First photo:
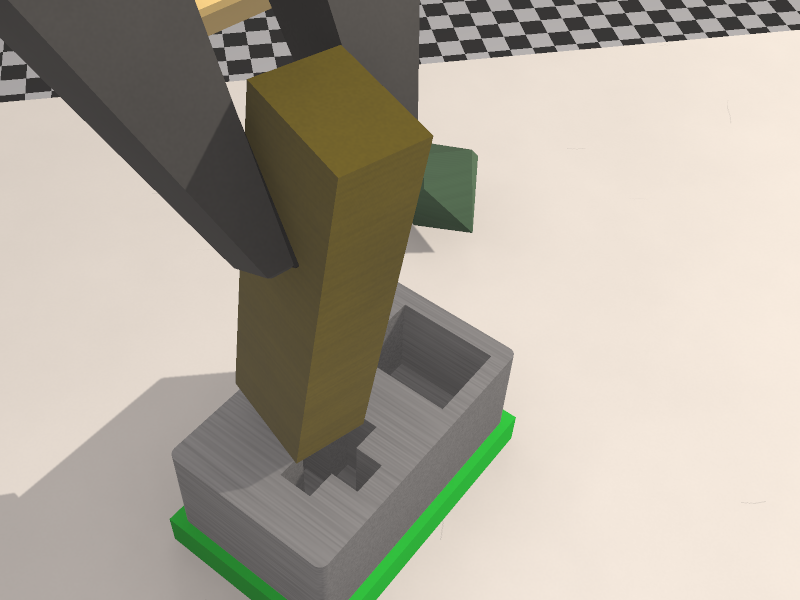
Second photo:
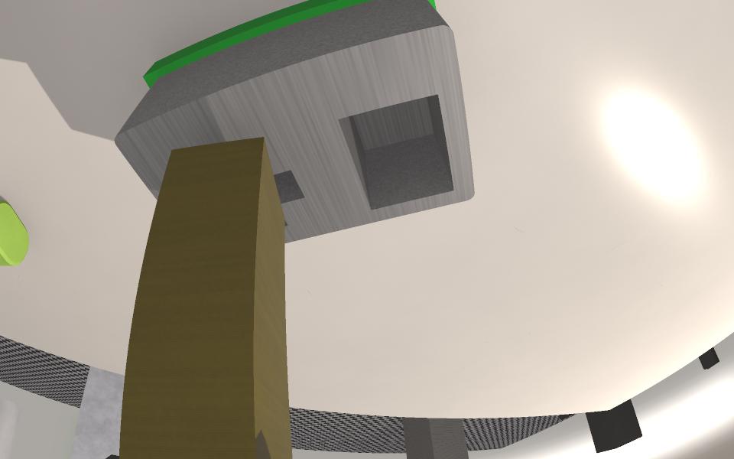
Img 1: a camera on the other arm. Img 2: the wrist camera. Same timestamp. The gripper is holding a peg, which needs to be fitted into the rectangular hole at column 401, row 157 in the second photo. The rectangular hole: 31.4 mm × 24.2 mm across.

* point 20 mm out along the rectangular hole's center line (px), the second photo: x=413, y=211
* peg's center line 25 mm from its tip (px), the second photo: x=222, y=278
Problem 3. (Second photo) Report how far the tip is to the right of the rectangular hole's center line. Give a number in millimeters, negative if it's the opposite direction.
-41.8
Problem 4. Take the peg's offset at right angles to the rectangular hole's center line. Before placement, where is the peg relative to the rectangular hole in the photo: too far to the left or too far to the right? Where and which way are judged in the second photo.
It's too far to the left.
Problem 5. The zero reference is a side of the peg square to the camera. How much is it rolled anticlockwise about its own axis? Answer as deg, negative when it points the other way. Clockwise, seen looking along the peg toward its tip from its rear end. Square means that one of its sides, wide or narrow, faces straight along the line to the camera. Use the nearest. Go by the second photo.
+20
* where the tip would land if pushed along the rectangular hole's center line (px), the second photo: x=238, y=163
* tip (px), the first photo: x=299, y=403
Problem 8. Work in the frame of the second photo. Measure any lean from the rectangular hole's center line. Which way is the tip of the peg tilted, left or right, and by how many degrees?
Left, 3 degrees
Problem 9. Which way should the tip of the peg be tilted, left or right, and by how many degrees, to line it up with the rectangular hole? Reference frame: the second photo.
Right, 3 degrees
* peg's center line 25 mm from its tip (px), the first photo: x=306, y=350
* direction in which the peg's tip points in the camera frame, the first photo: [-0.15, 0.60, 0.78]
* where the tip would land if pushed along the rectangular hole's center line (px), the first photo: x=300, y=423
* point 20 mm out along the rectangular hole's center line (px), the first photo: x=427, y=309
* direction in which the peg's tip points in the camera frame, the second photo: [-0.12, -0.80, 0.58]
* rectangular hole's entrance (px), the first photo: x=423, y=354
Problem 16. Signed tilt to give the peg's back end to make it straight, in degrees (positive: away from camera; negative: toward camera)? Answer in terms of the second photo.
-7°
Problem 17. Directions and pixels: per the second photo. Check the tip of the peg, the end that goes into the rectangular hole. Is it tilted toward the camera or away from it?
Toward the camera
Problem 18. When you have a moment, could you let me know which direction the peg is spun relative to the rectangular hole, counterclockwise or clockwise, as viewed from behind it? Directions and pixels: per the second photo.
Clockwise
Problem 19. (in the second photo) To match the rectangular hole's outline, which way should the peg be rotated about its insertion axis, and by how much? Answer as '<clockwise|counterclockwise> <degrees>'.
counterclockwise 14
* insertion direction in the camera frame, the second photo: [-0.07, -0.73, 0.68]
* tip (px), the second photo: x=232, y=187
